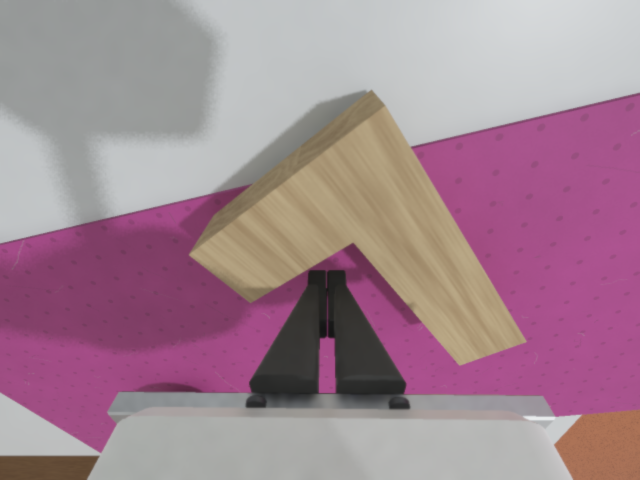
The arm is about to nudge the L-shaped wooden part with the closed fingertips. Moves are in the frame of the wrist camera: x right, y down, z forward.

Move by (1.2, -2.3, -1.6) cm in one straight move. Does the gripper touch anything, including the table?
Yes.

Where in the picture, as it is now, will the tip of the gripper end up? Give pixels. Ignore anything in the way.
(360, 220)
